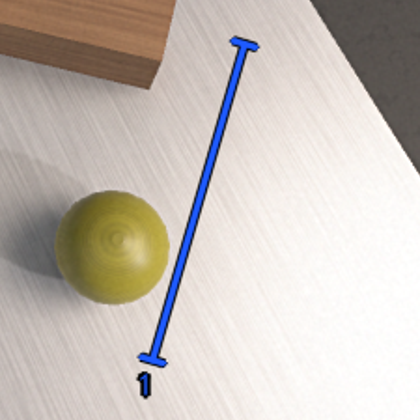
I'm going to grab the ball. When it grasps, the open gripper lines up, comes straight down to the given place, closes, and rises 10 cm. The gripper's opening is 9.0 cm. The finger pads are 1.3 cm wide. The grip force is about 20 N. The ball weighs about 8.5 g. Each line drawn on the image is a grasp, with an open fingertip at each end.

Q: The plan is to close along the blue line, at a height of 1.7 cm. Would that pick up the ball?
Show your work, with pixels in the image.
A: Open fingertips: [152, 360] and [244, 44]
Way in: clear.
The fingers overlap it by 0.7 cm from their tips.
They only catch its edge, so the first finger pushes it aside.
Answer: No
